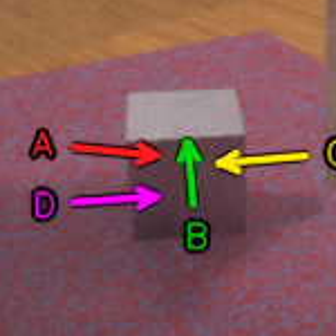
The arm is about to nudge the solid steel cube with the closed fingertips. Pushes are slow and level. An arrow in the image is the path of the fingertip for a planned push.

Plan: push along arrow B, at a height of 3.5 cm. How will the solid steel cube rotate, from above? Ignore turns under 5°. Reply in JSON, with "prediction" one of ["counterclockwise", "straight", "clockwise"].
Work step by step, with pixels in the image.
The push goes from (193, 205) to (187, 141).
In the image, it goes mostly up.
The center of mass is at (186, 161). Projected to the push's height, it's at (185, 135).
The push's line passes through the center of mass.
Pushing up, through the center of mass, slides it with almost no turn.
Answer: {"prediction": "straight"}
